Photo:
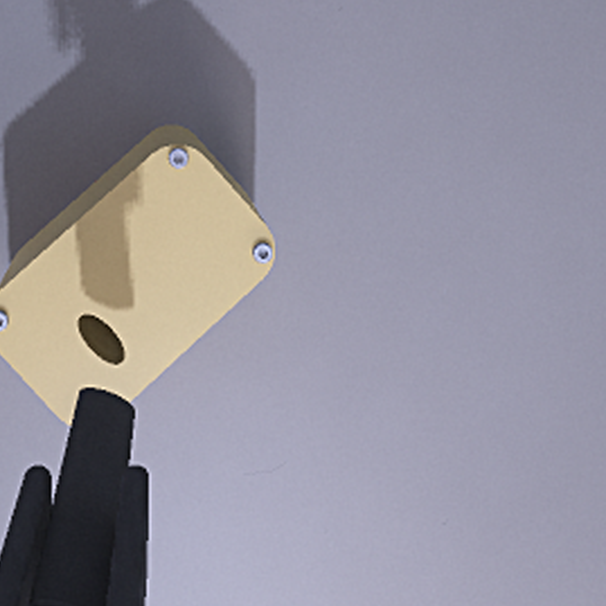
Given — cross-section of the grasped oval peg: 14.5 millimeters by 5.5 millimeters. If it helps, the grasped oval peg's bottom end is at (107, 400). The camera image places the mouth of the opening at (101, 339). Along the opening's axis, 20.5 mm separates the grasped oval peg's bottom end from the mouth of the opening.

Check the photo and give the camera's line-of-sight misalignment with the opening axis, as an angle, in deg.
20 degrees
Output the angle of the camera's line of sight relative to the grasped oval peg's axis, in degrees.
29 degrees
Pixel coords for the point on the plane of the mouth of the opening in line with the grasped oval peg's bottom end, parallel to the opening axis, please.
(110, 366)
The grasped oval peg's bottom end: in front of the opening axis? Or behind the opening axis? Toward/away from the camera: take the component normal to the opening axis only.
Behind
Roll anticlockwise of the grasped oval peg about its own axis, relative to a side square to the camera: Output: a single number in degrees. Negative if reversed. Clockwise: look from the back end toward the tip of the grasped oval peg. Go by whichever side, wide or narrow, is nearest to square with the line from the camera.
-14
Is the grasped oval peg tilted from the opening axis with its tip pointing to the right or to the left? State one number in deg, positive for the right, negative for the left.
2
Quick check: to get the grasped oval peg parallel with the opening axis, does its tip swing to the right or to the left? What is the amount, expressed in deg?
Left, 2 degrees
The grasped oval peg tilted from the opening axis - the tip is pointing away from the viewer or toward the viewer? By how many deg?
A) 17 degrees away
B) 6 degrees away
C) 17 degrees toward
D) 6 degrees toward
D
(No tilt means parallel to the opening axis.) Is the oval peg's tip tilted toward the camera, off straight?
Yes.
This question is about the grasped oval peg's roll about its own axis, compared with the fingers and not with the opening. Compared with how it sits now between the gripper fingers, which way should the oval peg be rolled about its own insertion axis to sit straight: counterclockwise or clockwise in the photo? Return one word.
counterclockwise
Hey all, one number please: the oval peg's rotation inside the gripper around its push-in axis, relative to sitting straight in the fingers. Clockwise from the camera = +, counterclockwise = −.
22°
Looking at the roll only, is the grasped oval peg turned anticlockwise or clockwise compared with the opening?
Anticlockwise
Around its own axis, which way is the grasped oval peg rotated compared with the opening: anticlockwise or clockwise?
Anticlockwise
